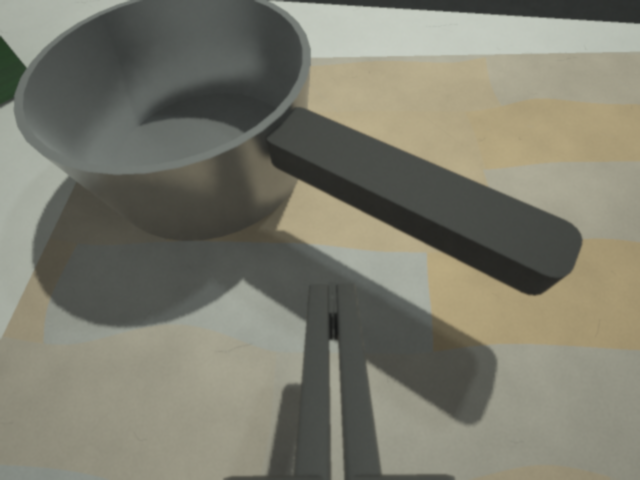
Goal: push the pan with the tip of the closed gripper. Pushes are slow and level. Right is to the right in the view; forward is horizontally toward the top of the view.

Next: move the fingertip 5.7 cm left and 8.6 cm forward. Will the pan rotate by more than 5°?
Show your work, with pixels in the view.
The push goes from (332, 294) to (206, 121).
In the view, it goes mostly up.
The center of mass is at (205, 132). Projected to the push's height, it's at (196, 110).
The push's line passes through the center of mass.
Pushing up, through the center of mass, slides it with almost no turn.
Answer: No.
